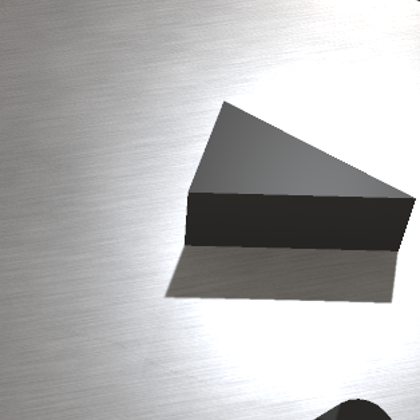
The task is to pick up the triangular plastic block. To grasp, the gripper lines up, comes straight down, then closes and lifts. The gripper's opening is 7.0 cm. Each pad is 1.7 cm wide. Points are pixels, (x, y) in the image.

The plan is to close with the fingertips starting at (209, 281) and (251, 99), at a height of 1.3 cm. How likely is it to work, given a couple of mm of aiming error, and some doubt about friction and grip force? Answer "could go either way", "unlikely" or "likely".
likely
